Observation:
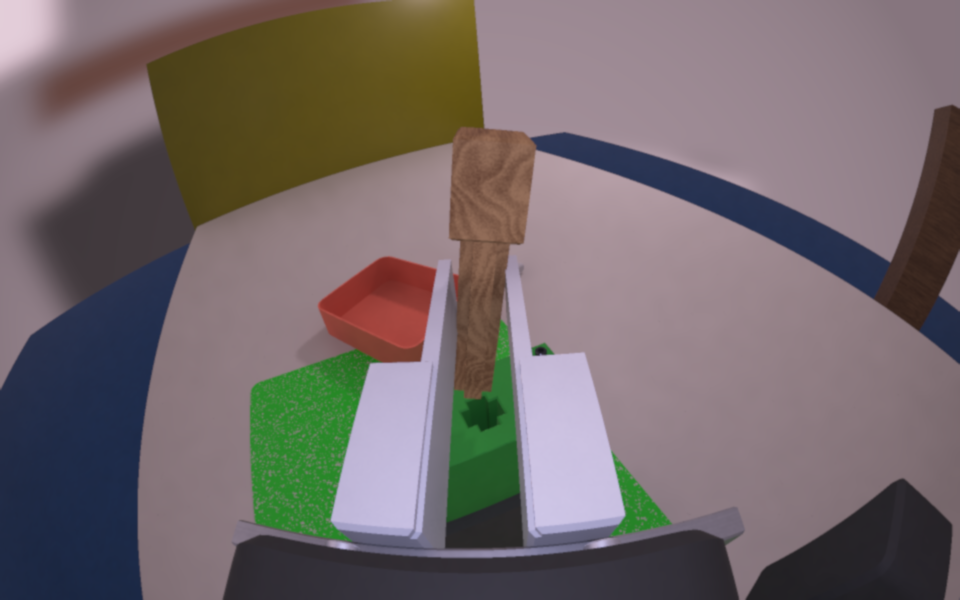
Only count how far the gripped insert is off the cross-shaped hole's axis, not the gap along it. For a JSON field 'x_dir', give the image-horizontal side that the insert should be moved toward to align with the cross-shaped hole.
right
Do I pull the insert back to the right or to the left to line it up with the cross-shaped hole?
right
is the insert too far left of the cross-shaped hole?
yes
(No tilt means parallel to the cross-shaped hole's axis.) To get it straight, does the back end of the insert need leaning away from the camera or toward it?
Toward the camera
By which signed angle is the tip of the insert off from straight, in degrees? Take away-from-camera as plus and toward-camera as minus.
-3°
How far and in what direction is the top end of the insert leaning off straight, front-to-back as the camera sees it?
3° away from the camera
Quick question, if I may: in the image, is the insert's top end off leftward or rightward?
It is off 9° rightward.
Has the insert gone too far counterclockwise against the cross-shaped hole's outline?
No
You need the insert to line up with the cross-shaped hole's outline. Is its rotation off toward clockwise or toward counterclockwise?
It's off toward clockwise.
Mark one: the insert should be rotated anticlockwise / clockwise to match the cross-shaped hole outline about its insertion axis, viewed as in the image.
anticlockwise
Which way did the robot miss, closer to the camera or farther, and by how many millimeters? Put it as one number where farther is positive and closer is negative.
+3.9 mm
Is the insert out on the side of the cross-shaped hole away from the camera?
Yes
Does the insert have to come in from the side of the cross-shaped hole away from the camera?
Yes
